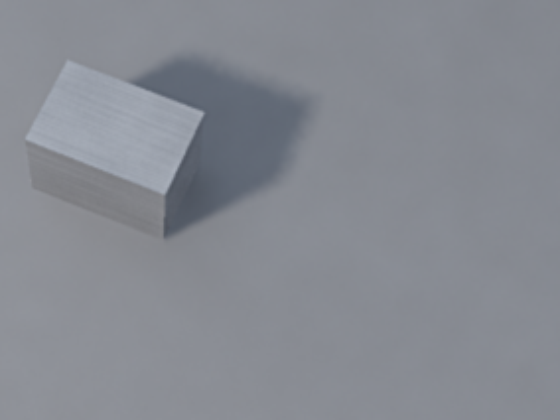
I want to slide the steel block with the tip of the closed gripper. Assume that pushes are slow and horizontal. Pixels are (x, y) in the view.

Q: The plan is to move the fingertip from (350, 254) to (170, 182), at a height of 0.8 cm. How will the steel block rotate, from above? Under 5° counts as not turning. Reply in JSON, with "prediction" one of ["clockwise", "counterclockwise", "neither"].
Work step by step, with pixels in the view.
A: In the view, it goes mostly left.
The center of mass is at (115, 151). Projected to the push's height, it's at (116, 161).
The push's line passes through the center of mass.
Pushing left, through the center of mass, slides it with almost no turn.
Answer: {"prediction": "neither"}
